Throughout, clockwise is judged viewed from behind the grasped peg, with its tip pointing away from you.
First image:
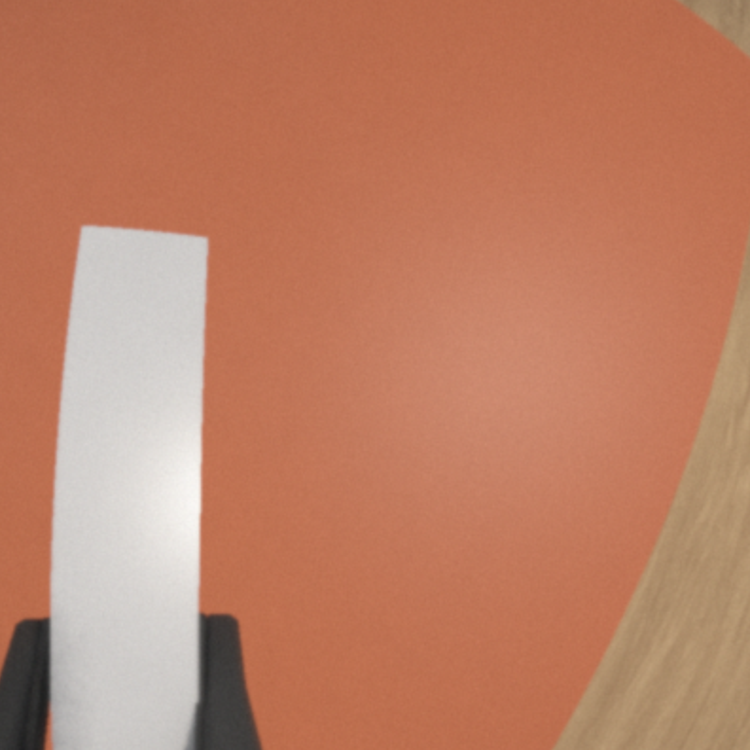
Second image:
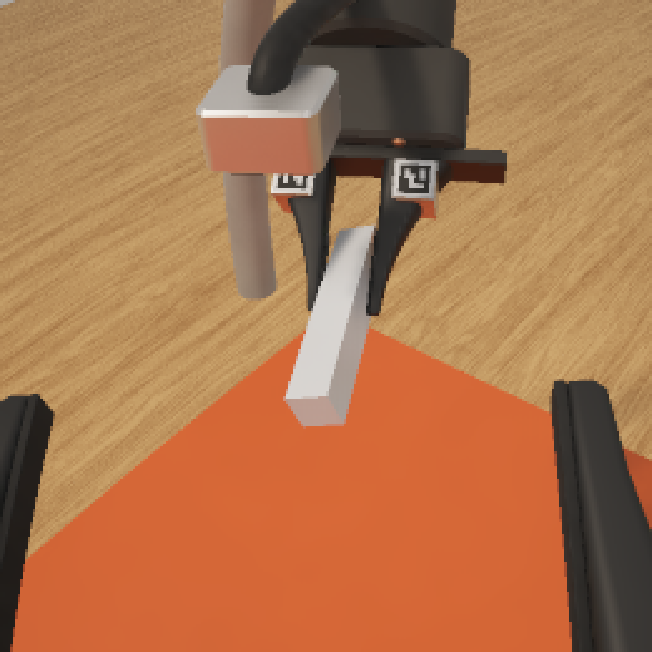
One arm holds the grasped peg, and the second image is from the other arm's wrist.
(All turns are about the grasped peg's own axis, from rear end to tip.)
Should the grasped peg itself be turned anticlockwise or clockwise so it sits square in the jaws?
Anticlockwise
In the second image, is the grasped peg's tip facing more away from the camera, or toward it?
Toward
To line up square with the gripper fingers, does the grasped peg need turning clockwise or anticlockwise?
Anticlockwise
